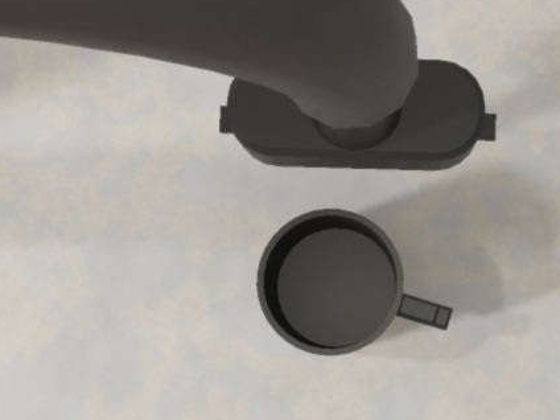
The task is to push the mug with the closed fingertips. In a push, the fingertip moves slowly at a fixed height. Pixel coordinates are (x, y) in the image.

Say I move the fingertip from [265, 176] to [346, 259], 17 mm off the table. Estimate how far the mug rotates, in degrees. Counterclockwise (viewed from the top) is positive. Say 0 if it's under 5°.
-21
